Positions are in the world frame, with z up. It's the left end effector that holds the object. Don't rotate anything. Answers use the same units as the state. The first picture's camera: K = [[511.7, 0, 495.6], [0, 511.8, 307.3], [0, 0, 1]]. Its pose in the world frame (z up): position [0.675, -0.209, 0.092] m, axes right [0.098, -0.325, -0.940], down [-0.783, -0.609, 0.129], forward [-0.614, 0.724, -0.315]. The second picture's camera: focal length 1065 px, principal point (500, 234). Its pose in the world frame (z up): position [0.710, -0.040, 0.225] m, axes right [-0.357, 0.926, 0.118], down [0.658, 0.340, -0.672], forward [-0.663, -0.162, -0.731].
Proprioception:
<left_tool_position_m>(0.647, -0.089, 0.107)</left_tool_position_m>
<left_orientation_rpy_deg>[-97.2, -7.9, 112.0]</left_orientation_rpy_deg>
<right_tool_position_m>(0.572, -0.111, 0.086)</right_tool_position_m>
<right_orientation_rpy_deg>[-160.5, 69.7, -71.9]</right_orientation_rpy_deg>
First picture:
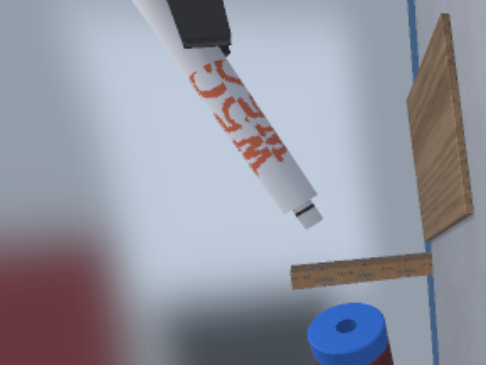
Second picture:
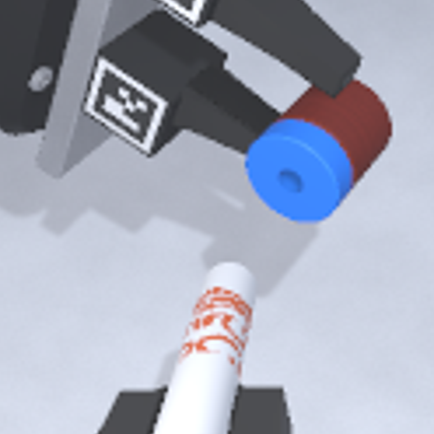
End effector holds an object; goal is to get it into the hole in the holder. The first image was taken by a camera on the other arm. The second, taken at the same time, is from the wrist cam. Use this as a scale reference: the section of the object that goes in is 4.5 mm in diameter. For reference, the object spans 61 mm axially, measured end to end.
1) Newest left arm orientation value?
[-97.2, -7.9, 112.0]
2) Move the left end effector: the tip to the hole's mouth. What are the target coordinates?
(0.621, -0.093, 0.103)
